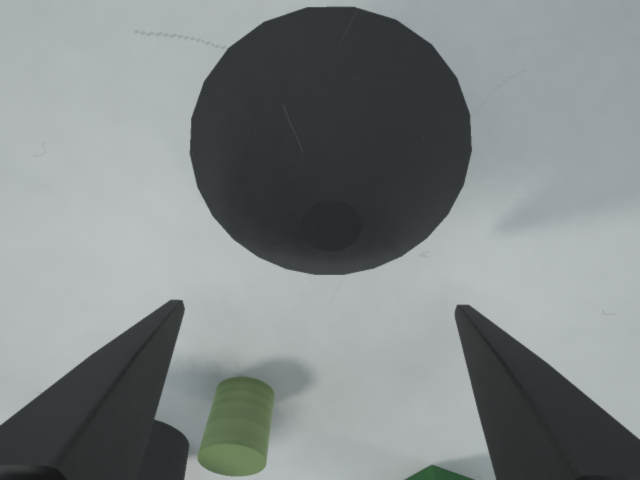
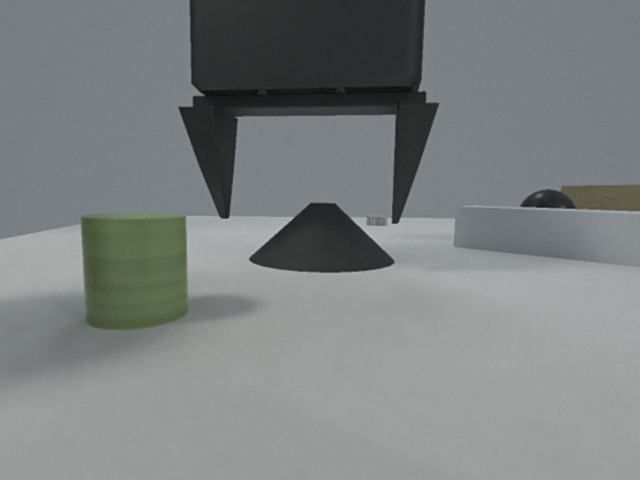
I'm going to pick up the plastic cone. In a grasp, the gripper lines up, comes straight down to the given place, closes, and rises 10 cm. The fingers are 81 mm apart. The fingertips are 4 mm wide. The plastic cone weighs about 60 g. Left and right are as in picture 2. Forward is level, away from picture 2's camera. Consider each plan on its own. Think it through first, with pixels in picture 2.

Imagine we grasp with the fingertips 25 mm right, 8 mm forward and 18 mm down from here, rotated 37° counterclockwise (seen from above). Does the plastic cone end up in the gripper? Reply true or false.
Open fingertips: (281, 262) and (416, 252)
Their height above the table: 5 mm
Way in: clear.
The fingers overlap it by 7 mm from their tips.
They meet a corner or a slope.
That's too steep for friction to hold.
Answer: false

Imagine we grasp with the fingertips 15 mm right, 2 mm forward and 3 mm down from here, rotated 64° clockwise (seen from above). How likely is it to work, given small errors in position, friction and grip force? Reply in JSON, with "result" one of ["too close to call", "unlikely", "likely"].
Open fingertips: (314, 221) and (369, 237)
Their height above the table: 21 mm
Way in: a finger hits the plastic cone at (317, 205).
Answer: {"result": "unlikely"}
